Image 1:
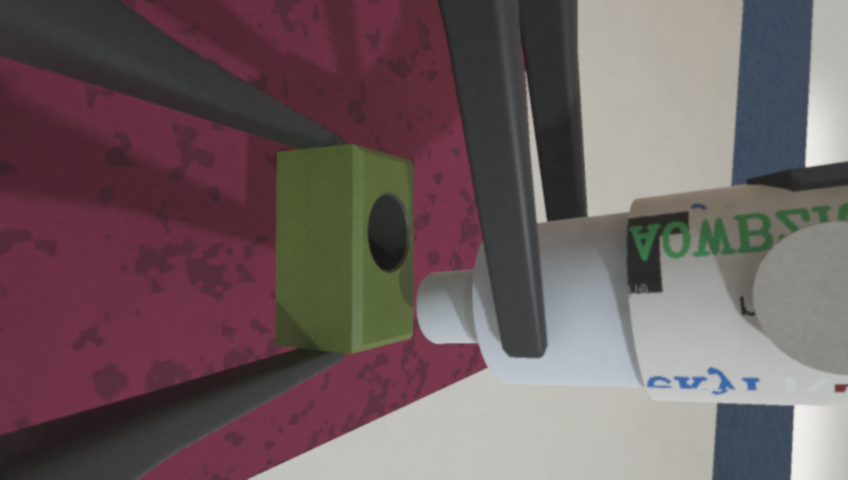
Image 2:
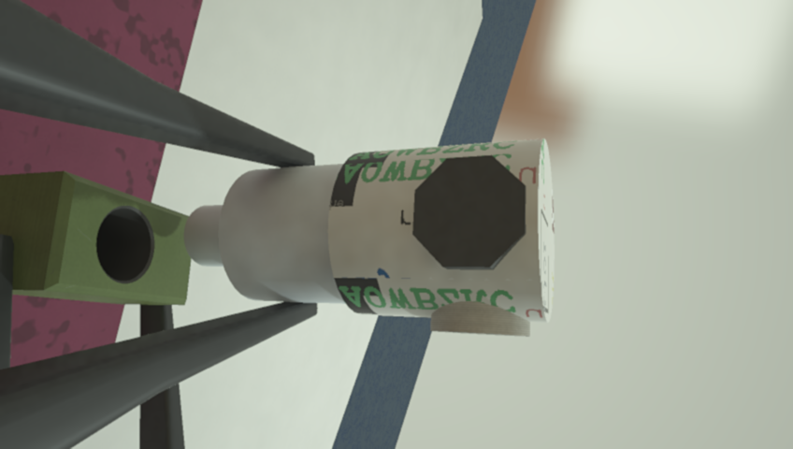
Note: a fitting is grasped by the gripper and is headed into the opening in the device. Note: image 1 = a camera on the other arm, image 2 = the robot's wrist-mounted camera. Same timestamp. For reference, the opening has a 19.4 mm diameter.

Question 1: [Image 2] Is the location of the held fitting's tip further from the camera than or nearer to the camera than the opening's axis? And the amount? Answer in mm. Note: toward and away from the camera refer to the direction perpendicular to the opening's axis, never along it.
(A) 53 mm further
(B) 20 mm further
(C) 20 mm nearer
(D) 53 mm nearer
B
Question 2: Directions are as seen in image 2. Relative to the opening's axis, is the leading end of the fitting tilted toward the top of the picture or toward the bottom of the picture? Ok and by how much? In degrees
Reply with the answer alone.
0°
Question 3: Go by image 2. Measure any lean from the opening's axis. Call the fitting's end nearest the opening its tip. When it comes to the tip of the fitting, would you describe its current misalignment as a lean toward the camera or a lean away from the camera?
Away
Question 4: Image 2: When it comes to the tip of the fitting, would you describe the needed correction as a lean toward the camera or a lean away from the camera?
Toward
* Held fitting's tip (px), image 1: (433,307)
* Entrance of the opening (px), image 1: (390,232)
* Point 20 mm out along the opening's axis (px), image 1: (461,231)
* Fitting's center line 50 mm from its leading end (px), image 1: (637,297)
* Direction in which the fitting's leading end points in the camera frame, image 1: [-0.86, 0.10, 0.50]
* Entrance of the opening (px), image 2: (127,244)
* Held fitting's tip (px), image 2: (204,235)
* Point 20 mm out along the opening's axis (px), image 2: (192,243)
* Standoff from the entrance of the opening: 10 mm
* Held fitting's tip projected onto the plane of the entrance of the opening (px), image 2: (177,236)
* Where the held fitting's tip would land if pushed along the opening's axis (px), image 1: (401,305)
